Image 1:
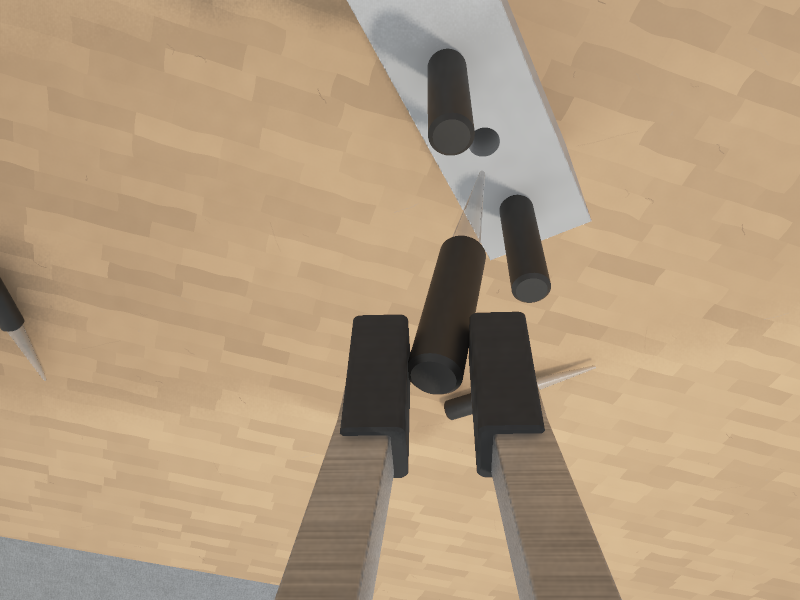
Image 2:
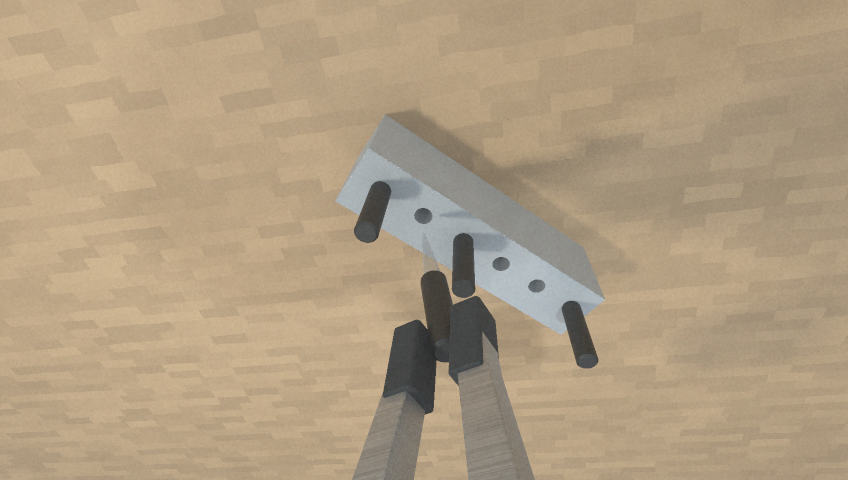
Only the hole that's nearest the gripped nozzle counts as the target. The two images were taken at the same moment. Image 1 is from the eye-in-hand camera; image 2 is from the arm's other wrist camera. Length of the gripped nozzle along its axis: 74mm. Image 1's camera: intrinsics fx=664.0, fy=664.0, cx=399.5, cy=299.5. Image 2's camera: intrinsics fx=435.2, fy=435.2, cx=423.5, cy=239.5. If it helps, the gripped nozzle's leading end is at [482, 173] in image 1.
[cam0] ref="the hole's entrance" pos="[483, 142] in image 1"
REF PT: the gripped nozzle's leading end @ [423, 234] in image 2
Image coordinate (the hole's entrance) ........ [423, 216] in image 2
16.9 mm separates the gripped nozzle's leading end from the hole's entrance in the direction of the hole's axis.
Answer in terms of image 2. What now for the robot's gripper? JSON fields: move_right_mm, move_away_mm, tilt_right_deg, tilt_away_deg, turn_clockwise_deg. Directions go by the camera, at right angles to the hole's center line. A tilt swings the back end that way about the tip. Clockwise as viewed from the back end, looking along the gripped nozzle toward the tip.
{"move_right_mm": -1.4, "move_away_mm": 0.8, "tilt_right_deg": -9, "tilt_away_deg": 5, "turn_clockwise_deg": 0}
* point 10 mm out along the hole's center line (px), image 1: [486, 160]
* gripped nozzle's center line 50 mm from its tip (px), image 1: [453, 292]
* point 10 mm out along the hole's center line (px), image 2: [421, 226]
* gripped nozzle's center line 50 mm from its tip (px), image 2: [438, 303]
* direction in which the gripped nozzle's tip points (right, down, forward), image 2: [-0.10, -0.49, 0.87]
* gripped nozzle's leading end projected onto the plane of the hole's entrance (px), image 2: [426, 215]
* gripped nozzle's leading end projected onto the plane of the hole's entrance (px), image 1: [478, 141]
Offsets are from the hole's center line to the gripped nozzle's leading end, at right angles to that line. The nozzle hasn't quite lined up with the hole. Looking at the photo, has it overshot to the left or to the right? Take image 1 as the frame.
It has overshot to the left.
